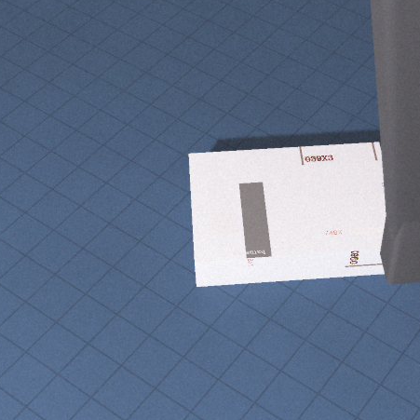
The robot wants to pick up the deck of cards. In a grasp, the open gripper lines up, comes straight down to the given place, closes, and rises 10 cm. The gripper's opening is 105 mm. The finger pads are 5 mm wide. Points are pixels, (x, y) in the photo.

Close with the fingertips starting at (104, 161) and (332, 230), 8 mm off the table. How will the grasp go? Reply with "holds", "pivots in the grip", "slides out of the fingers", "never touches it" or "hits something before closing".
hits something before closing
